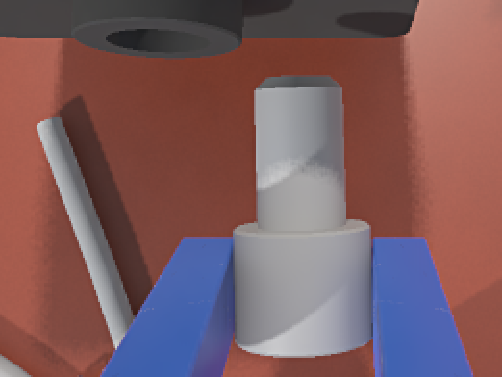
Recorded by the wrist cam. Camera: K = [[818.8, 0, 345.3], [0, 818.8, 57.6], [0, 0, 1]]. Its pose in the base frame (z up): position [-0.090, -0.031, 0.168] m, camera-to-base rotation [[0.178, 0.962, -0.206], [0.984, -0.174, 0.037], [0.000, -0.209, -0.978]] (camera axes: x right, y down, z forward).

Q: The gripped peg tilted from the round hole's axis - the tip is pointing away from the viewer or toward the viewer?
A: Toward
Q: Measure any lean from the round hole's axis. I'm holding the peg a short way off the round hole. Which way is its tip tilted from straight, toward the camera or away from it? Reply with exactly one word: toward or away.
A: toward
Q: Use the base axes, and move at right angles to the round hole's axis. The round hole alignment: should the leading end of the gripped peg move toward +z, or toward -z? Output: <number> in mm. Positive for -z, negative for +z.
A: -10.4
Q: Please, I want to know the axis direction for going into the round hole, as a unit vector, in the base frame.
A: [-0.98, 0.18, 0.00]
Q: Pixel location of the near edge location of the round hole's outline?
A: [154, 29]
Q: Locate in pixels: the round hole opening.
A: [158, 41]
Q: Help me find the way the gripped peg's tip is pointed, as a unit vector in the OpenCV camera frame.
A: [-0.03, -1.00, 0.09]
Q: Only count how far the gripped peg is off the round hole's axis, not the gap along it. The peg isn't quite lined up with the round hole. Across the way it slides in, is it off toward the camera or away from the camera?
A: away
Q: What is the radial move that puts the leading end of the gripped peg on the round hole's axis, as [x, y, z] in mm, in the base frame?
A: [-3.9, -21.8, 10.4]
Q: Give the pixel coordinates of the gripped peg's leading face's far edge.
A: [295, 79]
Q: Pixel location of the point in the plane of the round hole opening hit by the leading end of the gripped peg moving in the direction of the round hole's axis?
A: [298, 55]
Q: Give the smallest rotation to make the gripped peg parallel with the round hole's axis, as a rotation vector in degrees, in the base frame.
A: [-1, -7, -2]
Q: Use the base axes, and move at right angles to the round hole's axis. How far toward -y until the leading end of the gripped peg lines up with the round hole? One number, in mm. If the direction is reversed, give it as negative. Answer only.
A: 21.8
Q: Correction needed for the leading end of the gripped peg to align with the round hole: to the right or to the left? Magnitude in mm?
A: Left, 23.4 mm
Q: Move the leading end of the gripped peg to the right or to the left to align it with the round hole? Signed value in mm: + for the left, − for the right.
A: 23.4
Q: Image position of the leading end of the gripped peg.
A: [298, 77]
